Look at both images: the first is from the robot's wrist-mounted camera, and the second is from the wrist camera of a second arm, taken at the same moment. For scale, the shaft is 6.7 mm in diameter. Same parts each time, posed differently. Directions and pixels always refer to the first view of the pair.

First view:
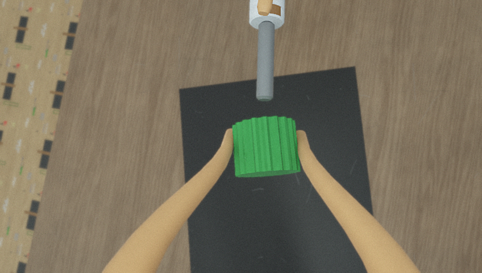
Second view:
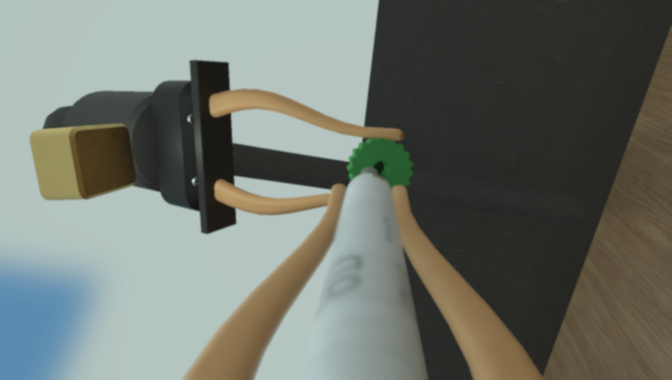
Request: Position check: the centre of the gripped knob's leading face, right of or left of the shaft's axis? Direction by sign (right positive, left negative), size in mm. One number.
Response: -0.3

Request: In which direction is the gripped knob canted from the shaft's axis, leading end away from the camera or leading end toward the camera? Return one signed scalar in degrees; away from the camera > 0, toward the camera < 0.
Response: 6

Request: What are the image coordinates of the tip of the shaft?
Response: (264, 100)

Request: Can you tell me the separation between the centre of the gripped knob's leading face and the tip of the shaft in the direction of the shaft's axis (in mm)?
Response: 9.4

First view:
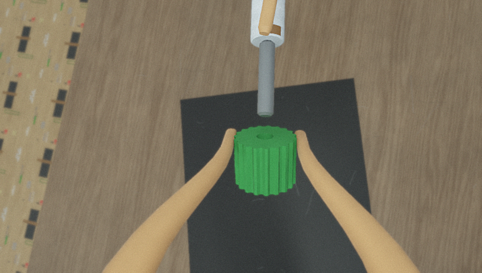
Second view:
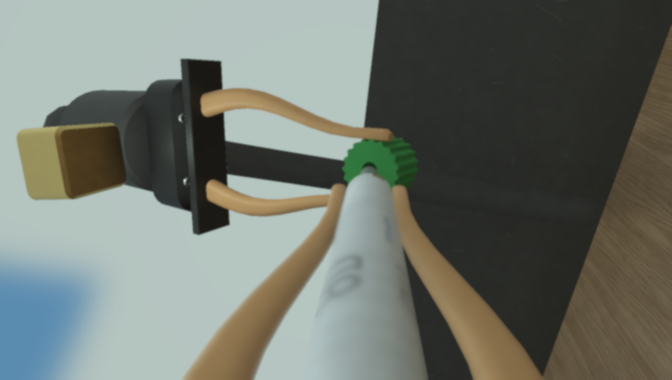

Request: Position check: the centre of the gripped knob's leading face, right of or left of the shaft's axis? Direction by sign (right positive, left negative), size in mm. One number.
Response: 0.0

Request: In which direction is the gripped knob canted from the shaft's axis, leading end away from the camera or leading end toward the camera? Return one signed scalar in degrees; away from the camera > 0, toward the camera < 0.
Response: -29

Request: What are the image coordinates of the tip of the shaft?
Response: (265, 115)

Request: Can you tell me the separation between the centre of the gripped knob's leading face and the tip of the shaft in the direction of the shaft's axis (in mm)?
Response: 8.5
